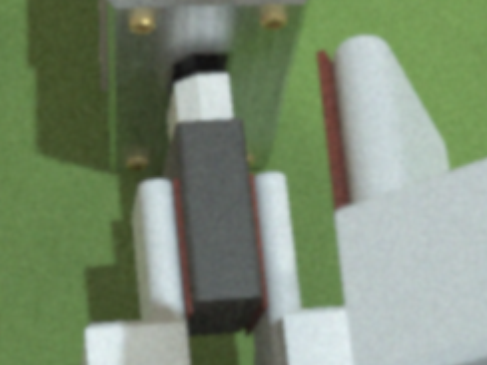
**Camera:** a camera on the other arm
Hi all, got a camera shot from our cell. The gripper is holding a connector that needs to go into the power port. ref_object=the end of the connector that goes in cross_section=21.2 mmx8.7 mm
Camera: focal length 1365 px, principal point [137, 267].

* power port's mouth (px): [197, 83]
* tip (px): [195, 98]
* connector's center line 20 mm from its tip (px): [206, 205]
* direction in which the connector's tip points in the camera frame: [-0.09, -0.96, 0.26]
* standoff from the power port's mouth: 2 mm
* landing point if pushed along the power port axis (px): [194, 85]
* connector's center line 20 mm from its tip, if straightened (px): [201, 202]

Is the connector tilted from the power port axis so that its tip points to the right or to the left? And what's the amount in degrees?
left, 3°

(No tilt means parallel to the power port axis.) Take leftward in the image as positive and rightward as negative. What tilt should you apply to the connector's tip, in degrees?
-3°

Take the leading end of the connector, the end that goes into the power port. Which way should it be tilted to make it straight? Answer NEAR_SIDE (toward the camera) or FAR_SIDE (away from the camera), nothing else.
FAR_SIDE

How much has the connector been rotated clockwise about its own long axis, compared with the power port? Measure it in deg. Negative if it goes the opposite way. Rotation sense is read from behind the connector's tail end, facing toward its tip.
+3

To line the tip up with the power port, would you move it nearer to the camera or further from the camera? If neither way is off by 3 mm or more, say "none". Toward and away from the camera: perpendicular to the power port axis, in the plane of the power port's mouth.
none

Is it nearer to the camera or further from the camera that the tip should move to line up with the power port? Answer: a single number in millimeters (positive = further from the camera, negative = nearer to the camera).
-1
